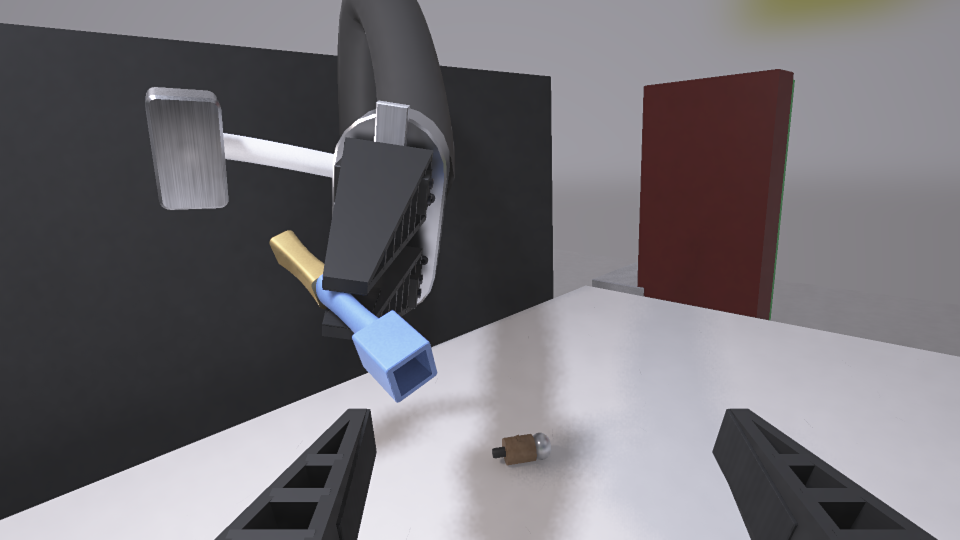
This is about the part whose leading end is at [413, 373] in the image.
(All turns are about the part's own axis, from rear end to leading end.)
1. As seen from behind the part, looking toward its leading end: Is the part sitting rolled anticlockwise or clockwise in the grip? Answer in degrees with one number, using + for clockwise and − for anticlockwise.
+19.6
